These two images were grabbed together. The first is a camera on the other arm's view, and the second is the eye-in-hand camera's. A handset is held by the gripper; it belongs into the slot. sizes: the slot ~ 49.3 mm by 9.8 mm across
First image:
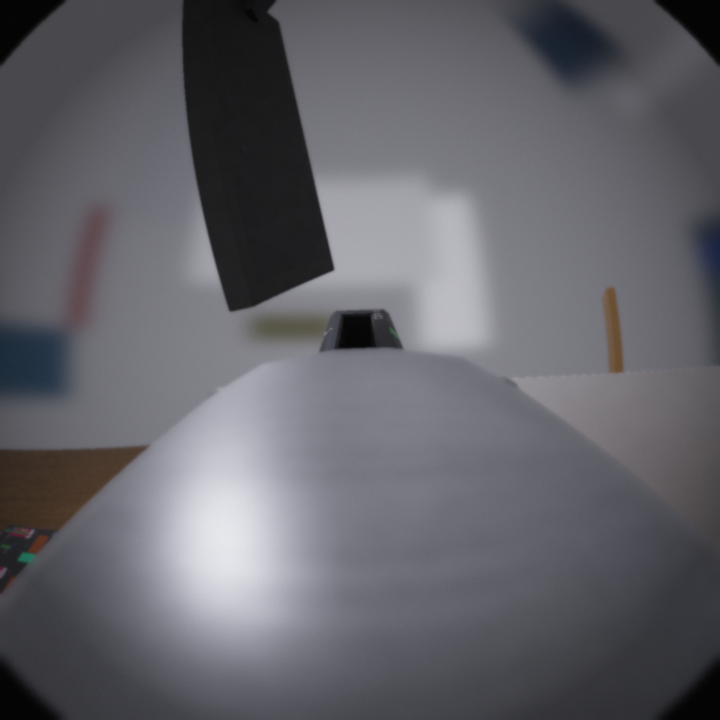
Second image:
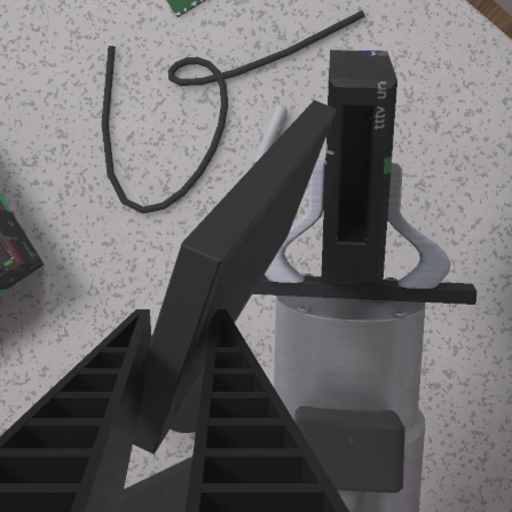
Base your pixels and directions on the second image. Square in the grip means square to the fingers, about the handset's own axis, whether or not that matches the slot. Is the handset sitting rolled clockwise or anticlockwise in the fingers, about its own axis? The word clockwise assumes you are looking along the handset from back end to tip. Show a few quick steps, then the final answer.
Across its tip, its midline runs from (289, 165) to (311, 174)
Square in the fingers, that would run from (289, 169) to (312, 171)
So it's rolled about 19° clockwise
Answer: clockwise
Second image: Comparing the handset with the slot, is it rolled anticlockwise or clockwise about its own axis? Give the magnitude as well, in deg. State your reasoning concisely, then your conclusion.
Across its tip, its midline runs from (289, 165) to (311, 174)
Matched to the slot, that would run from (289, 169) to (312, 171)
So it's rolled about 18° clockwise
Answer: clockwise, 18°
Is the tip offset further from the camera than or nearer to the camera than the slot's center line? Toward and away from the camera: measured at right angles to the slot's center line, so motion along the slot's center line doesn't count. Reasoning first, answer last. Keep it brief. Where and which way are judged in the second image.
The second image: tip at (300, 170), slot at (354, 177)
The first image: tip at (292, 286), slot at (357, 336)
Let g be the gap along the axis, d the offset away from the second image's camera, and s the offset to the right in the second image
s ≈ -18.1 mm
In the second image it looks -3.5 mm out along the axis: 0.33 g + 0.94 d + 0.1 s = -3.5
In the first image it looks 15.5 mm out along the axis: 0.95 g - 0.33 d = 15.5
Solving: g = 14.0 mm, d = -6.7 mm
Answer: nearer
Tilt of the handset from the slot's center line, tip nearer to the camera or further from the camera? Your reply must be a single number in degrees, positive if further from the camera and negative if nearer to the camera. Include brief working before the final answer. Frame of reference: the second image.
Tip at (300, 170)
50 mm back along its center line: (260, 226)
If it were straight, that would be at (292, 230)
The difference has a component of 1.9 px nearer to the camera
At about 3.46 px/mm, that's 1.9 / 3.46 = 0.5 mm
Its back end leans asin(0.5 / 50) = 1° that way, so its tip points further from the camera
Answer: +1
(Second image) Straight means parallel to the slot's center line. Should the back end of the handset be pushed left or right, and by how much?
Right, 10°
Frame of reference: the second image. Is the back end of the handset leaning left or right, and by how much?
Left, 10°
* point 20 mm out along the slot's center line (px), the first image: (354, 263)
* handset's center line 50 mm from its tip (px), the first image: (256, 130)
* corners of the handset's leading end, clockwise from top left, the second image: (314, 99), (337, 108), (288, 235), (267, 226)
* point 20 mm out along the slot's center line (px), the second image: (356, 197)
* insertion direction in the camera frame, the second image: [0.10, -0.38, 0.92]
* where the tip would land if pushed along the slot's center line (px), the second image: (302, 157)
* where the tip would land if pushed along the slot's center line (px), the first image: (297, 331)
